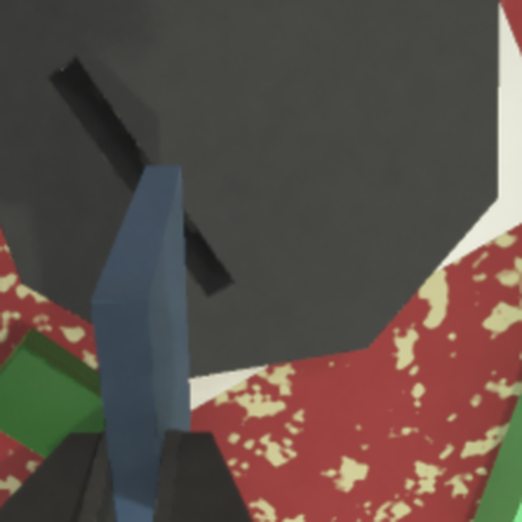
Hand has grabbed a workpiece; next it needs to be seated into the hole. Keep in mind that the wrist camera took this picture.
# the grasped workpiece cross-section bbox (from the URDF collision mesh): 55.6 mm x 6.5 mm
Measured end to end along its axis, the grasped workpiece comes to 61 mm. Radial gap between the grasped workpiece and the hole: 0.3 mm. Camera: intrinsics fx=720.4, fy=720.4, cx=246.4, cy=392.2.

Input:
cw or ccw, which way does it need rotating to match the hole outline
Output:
ccw
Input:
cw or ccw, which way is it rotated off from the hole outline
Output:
cw
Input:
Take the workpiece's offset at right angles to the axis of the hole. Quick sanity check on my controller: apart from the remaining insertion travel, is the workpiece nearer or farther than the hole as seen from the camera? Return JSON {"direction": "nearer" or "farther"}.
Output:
{"direction": "farther"}
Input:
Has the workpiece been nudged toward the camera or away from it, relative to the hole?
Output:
Away from it
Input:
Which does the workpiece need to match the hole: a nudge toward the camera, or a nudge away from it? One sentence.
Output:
It needs a nudge toward the camera.
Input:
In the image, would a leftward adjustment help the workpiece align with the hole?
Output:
Yes
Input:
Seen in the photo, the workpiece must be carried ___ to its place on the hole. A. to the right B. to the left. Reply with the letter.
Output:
B
